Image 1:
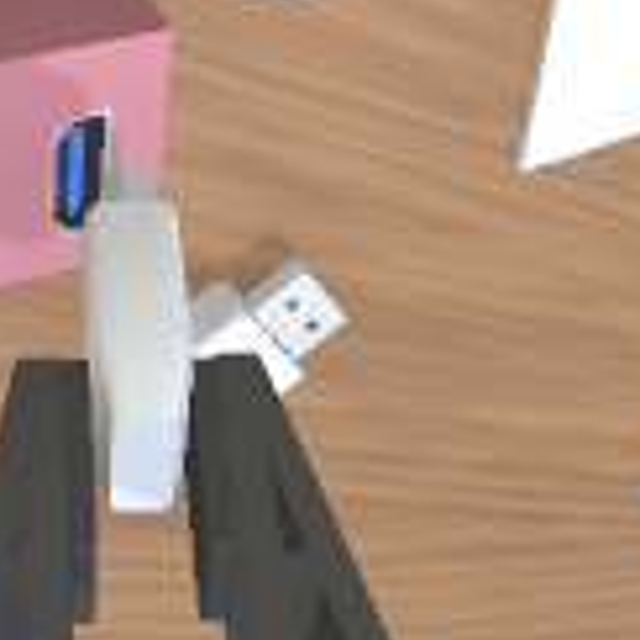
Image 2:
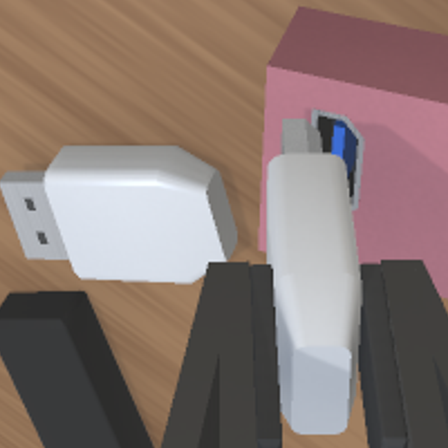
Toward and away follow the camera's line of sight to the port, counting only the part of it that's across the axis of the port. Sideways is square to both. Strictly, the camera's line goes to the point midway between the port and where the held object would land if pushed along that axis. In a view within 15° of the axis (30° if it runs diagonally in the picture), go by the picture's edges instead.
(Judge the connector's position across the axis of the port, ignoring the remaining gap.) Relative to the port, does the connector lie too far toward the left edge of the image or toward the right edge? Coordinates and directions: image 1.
It lies too far toward the right edge.
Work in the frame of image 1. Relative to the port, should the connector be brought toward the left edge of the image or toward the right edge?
It should be brought toward the left edge.
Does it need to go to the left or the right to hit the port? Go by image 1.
left
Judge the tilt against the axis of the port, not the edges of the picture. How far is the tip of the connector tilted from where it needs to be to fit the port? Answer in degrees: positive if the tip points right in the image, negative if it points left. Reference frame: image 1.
+16.5°
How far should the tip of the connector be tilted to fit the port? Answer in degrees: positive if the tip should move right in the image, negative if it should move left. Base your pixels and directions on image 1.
-16.5°
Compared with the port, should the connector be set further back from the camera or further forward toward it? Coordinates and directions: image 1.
Further forward
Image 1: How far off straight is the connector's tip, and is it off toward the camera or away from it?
10.2°, away from the camera
